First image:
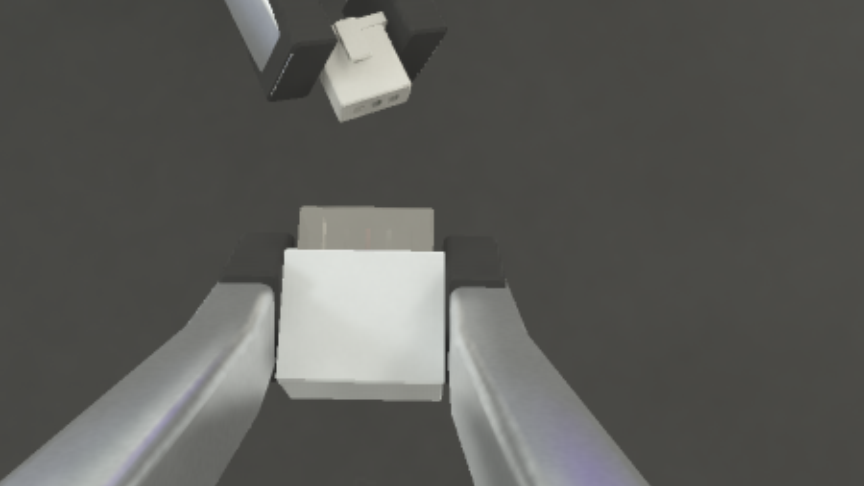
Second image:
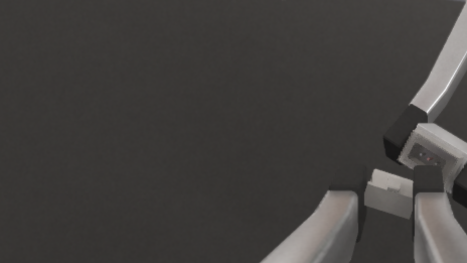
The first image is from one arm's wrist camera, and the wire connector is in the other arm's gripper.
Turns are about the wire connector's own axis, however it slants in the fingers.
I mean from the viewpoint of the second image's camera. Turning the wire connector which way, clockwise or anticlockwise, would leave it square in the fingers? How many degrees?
Anticlockwise, 18°
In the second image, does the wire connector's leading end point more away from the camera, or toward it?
Away
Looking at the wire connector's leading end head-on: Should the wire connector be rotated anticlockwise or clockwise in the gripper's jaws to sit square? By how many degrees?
Clockwise, 18°
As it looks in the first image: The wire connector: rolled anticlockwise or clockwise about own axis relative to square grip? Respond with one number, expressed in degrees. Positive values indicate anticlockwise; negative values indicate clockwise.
18
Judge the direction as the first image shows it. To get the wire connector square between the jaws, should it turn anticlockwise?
No
